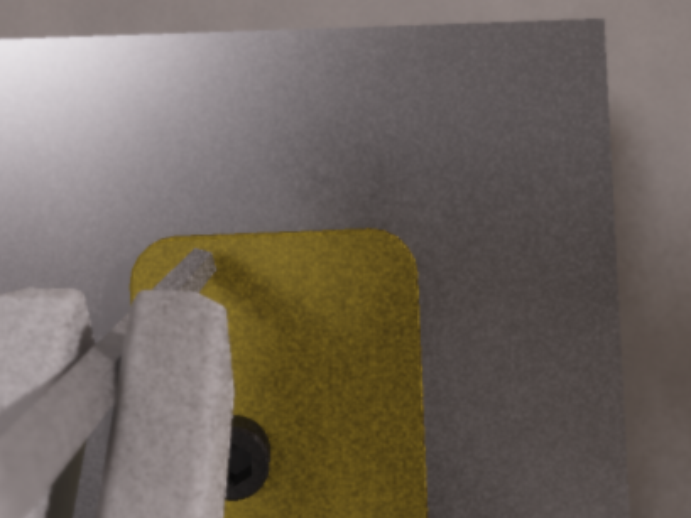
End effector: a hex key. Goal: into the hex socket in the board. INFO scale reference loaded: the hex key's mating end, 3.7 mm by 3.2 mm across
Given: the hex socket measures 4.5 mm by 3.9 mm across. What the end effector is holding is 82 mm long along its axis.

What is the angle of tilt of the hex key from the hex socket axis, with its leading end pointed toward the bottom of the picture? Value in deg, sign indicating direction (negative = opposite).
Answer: -1
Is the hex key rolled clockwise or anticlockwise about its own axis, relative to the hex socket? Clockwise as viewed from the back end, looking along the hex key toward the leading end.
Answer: Anticlockwise
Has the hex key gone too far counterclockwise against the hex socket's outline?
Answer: Yes
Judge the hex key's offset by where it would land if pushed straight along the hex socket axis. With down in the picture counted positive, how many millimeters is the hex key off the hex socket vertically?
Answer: -21.0 mm
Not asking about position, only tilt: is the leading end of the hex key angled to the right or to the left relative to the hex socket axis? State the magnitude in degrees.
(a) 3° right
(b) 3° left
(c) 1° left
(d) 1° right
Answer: a
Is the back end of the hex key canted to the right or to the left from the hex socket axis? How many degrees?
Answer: Left, 3°
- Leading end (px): (199, 264)
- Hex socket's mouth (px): (233, 465)
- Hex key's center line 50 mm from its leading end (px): (108, 367)
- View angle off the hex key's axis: 10°
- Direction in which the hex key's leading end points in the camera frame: [0.04, 0.05, 1.00]
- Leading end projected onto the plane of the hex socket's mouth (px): (200, 263)
